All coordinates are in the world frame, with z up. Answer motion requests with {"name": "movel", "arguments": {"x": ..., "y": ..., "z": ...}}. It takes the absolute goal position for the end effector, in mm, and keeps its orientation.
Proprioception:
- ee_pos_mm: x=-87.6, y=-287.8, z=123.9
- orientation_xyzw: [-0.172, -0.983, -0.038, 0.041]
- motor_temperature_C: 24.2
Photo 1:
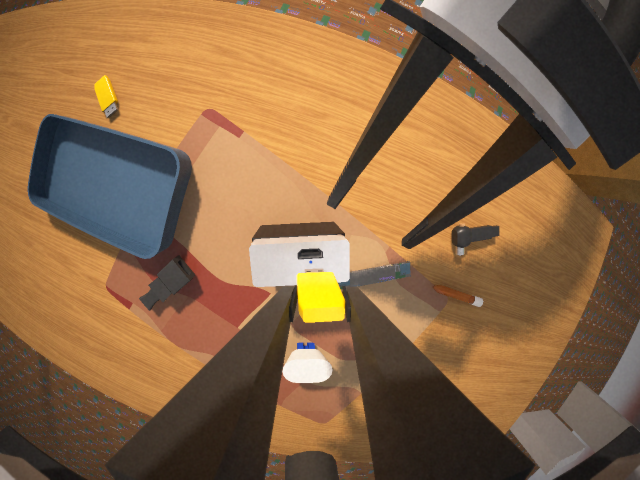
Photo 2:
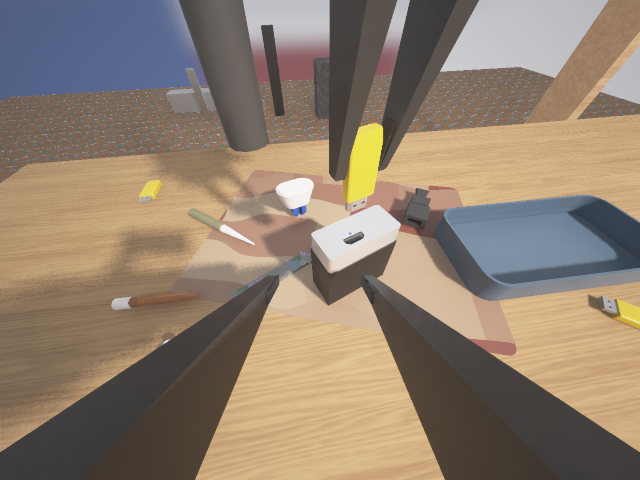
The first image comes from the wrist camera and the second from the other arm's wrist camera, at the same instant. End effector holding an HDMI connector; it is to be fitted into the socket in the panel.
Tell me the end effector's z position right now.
123.9 mm
